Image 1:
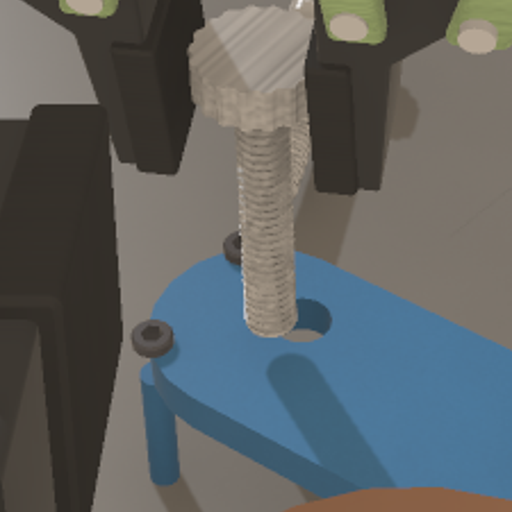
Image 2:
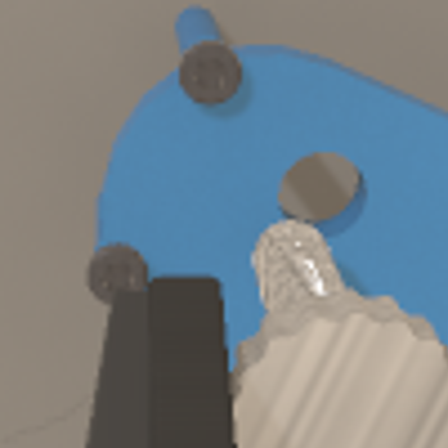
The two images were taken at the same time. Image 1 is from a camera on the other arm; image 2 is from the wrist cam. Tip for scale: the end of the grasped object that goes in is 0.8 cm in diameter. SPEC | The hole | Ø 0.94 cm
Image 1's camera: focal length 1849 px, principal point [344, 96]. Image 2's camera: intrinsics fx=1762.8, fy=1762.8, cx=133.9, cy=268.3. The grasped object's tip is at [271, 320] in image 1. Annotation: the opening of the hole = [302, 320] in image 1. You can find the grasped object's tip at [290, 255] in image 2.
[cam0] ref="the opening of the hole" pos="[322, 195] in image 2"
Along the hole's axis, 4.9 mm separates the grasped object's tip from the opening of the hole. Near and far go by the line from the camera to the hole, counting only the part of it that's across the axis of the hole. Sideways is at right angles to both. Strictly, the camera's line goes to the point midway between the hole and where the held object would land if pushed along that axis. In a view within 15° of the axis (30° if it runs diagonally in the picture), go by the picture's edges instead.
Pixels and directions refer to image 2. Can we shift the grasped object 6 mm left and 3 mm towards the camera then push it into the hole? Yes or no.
No. That move goes the wrong way. Shift the grasped object 6 mm right and 3 mm towards the camera. Then push it straight in.
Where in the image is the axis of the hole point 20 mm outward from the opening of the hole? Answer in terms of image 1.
[300, 228]
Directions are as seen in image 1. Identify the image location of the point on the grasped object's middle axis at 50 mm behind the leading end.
[259, 64]
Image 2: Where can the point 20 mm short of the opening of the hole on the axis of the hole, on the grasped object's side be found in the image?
[346, 244]
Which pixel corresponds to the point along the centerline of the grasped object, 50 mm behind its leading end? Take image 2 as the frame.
[346, 422]
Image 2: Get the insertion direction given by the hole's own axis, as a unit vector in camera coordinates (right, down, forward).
[-0.01, -0.27, 0.96]
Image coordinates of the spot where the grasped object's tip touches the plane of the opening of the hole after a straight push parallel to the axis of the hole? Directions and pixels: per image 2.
[286, 243]
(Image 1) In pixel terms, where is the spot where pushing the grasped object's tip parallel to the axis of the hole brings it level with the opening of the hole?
[271, 341]
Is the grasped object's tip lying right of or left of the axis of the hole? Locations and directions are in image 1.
Left
